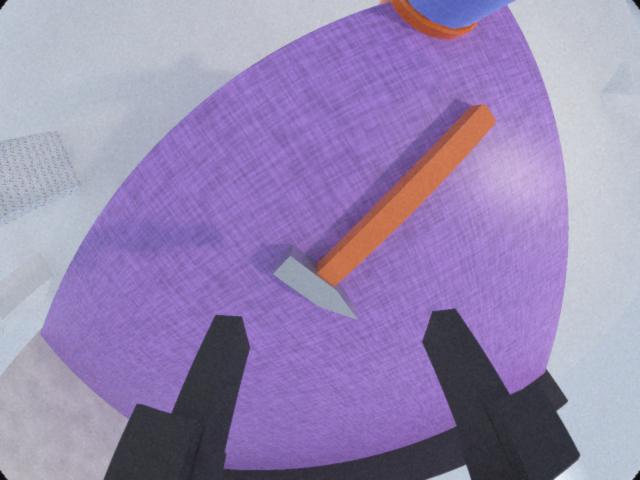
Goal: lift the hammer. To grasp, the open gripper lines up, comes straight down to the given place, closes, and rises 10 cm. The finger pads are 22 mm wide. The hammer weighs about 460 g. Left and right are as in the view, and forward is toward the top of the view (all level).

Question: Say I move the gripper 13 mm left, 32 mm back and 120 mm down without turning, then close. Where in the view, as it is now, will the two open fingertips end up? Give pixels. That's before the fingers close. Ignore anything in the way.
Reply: [268, 267] and [361, 266]

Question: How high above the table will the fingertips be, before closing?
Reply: 10 mm

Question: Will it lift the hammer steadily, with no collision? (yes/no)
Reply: yes
